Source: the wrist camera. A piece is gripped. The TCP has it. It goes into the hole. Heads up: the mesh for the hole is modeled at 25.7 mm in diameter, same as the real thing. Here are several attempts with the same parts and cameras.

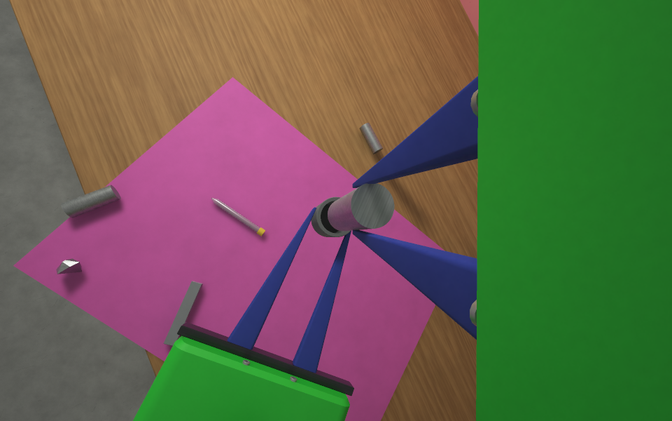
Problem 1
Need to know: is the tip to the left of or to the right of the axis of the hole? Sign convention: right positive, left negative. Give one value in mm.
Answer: 0.7
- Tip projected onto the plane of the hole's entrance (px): (337, 216)

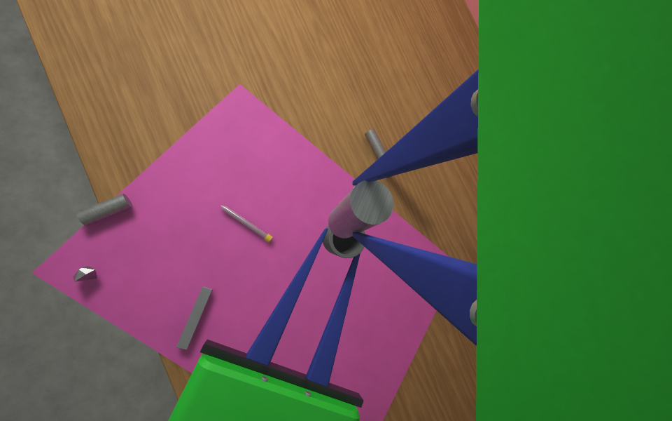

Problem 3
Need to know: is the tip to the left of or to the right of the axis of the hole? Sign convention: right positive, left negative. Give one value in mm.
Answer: -10.3
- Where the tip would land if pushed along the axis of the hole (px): (335, 223)

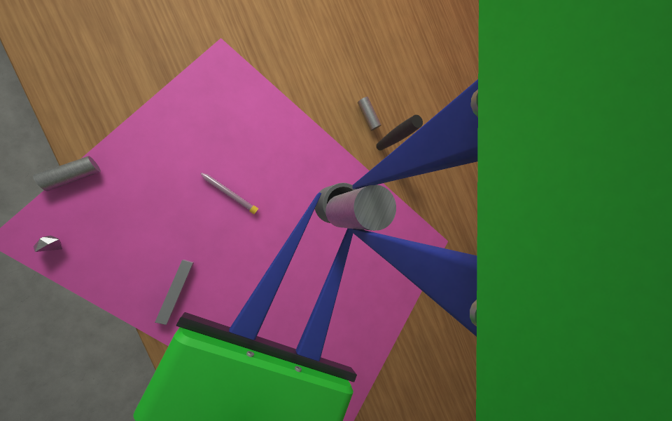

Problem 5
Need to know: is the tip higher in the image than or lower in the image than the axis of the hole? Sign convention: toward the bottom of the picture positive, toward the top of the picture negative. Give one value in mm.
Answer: 5.1
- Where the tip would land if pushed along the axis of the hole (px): (339, 211)

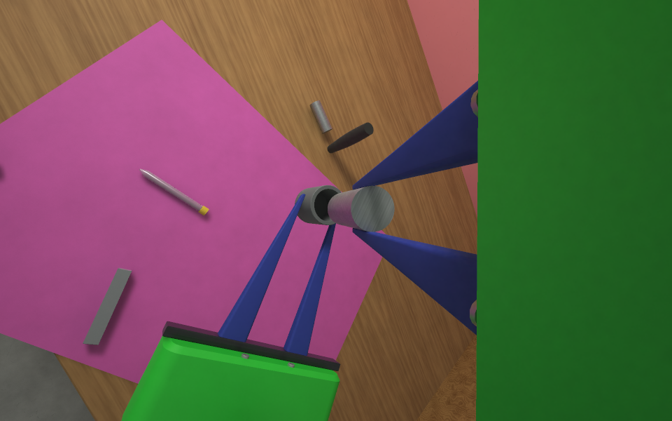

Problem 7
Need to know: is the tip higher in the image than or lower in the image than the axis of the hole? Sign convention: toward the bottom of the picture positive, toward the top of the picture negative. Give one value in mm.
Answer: 3.0
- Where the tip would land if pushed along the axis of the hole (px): (328, 209)

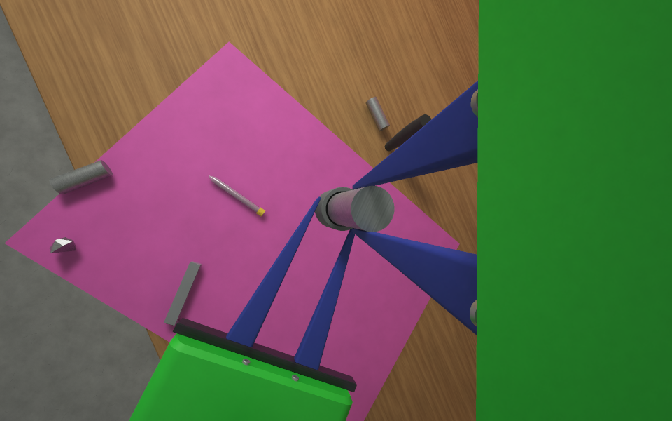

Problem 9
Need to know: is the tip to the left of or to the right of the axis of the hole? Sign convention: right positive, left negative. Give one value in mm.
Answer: 0.0
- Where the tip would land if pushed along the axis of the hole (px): (343, 208)

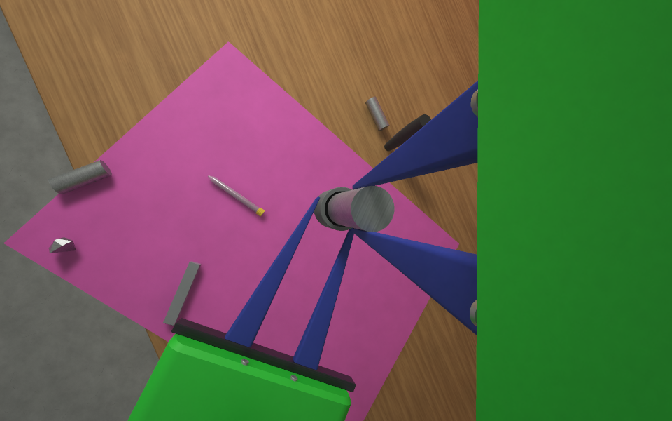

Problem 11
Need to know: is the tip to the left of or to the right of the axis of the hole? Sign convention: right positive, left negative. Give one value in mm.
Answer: 0.8
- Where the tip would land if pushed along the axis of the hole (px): (343, 208)

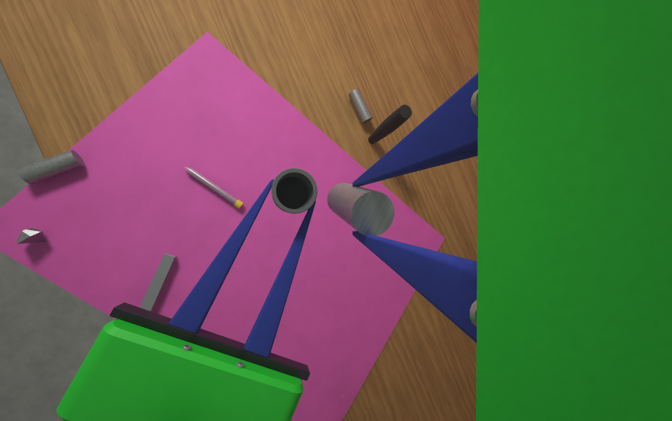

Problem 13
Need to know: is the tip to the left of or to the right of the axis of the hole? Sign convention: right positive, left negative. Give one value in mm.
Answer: 33.9
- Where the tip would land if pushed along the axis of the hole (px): (342, 199)

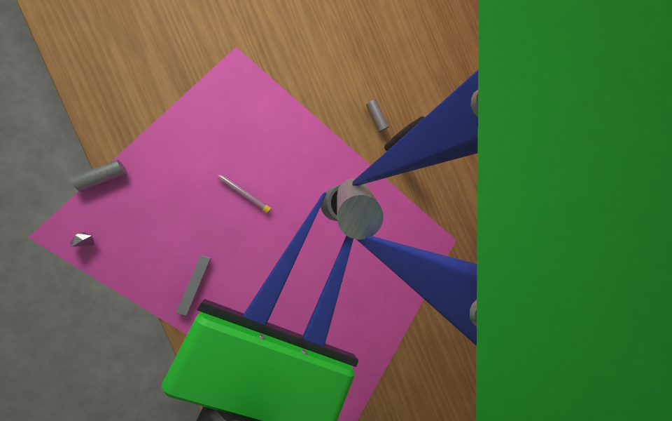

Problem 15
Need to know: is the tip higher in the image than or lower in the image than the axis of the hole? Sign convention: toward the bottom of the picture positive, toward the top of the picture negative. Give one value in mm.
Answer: -5.5
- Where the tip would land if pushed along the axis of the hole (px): (344, 196)
